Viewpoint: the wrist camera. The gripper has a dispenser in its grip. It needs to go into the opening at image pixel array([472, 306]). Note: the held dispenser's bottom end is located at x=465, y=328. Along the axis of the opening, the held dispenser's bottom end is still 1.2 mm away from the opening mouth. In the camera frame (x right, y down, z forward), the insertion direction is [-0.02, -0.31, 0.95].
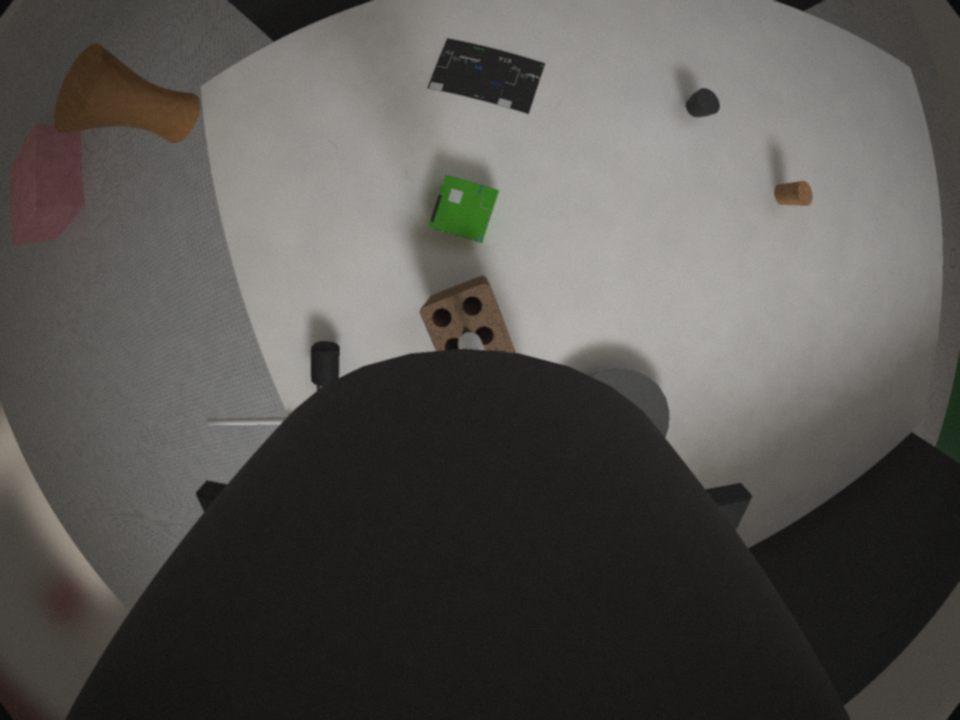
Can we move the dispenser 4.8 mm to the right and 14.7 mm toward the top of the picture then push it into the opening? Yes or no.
No. Swing the dispenser's back end 3° to the left and 4° toward the bottom of the picture, pivoting on its tip. Then make that move, and guide it straight in.
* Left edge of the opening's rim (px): x=462, y=306
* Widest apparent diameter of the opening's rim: 20 px
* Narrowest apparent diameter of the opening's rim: 20 px
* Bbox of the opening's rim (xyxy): [462, 296, 482, 315]
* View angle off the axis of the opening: 9°
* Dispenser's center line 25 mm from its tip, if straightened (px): x=464, y=337
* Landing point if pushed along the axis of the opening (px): x=465, y=327
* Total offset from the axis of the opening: 15.5 mm
